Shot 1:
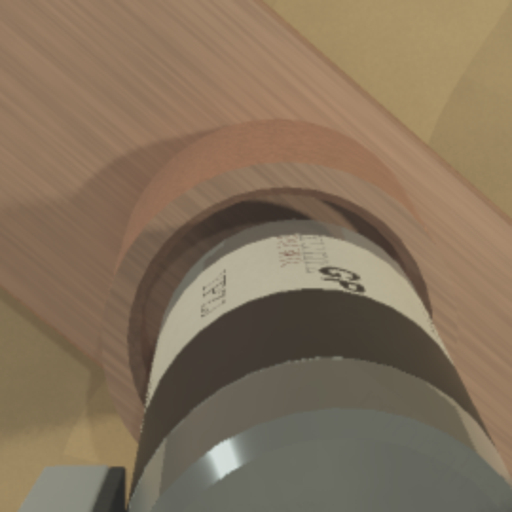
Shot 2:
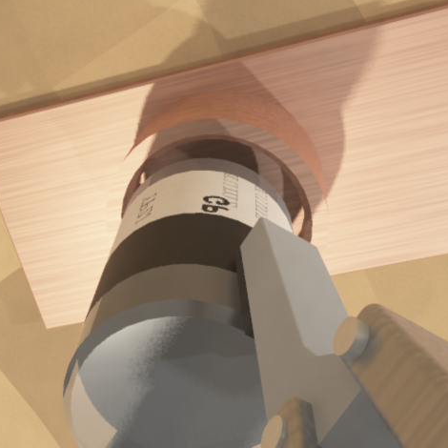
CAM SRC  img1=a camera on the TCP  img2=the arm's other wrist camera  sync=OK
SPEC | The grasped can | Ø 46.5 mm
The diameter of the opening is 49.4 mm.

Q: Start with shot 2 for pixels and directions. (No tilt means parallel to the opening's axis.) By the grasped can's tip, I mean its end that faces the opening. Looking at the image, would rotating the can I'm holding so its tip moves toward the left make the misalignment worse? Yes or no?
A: Yes
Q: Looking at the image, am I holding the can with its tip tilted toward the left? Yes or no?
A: Yes
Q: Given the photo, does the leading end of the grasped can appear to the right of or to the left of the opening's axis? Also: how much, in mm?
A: Left, 2 mm
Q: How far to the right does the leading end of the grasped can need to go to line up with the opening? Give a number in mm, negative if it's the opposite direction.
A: 2
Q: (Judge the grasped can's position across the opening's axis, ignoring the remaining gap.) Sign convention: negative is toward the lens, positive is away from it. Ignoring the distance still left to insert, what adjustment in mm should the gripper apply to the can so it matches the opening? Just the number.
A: -1
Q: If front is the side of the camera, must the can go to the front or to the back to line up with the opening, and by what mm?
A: To the front, 1 mm.
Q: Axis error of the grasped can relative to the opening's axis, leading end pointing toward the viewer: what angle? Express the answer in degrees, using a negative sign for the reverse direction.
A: 1
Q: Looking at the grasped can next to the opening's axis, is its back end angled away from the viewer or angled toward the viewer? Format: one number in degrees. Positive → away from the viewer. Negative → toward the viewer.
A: 1
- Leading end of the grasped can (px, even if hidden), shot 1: (294, 351)
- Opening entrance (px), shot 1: (282, 336)
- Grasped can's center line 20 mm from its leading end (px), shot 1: (302, 409)
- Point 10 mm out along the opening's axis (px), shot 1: (285, 366)
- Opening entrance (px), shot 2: (215, 225)
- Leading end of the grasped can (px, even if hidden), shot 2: (207, 233)
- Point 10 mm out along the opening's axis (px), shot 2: (211, 242)
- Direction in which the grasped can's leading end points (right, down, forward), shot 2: [0.07, -0.31, 0.95]
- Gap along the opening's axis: 3 mm
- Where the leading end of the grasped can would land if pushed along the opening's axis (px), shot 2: (208, 228)
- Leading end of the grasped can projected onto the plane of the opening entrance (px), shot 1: (292, 341)
